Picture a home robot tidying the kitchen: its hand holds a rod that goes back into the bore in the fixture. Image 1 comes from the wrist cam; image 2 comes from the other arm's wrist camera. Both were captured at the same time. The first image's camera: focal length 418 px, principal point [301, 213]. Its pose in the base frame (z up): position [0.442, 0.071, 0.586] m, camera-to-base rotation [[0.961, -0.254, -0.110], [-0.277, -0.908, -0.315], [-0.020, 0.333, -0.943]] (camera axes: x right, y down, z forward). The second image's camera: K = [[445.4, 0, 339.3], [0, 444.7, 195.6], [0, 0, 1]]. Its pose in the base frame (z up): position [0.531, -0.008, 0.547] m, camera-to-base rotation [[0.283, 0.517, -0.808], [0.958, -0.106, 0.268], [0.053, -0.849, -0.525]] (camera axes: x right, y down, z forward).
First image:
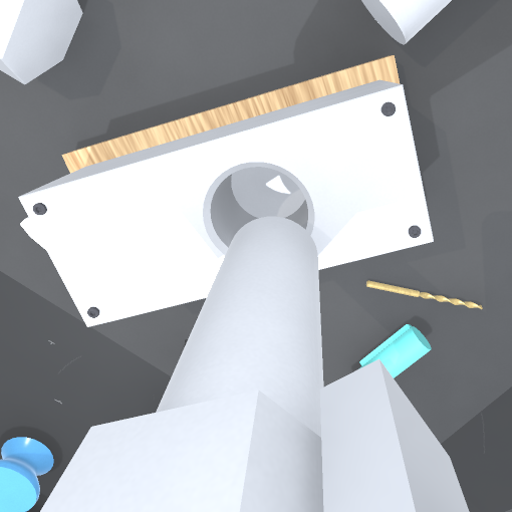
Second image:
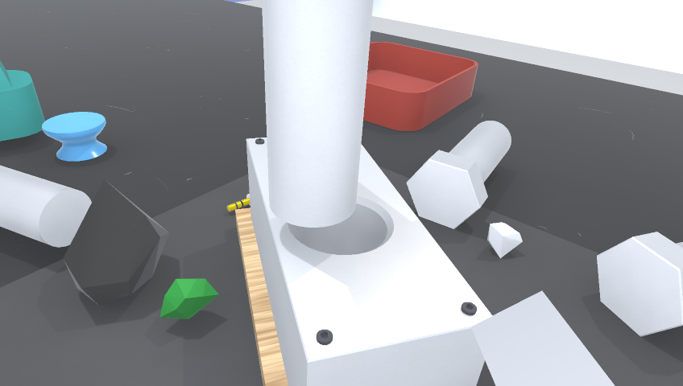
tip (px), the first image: [273, 258]
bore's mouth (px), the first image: [258, 216]
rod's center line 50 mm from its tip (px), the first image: [251, 372]
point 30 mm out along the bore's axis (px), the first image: [244, 257]
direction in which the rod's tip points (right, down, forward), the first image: [0.02, -0.33, 0.94]
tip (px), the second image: [312, 202]
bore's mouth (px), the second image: [341, 221]
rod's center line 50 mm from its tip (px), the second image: [316, 37]
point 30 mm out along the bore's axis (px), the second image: [346, 139]
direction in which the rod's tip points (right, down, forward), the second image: [-0.05, 0.85, 0.53]
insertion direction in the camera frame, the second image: [-0.05, 0.85, 0.53]
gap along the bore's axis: 10.6 mm
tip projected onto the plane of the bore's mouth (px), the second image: [312, 229]
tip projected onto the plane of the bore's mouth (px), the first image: [275, 244]
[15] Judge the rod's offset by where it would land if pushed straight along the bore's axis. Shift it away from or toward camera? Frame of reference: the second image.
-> Away
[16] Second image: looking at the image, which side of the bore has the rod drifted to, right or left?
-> left
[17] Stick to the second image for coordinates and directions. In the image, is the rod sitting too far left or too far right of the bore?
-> Left
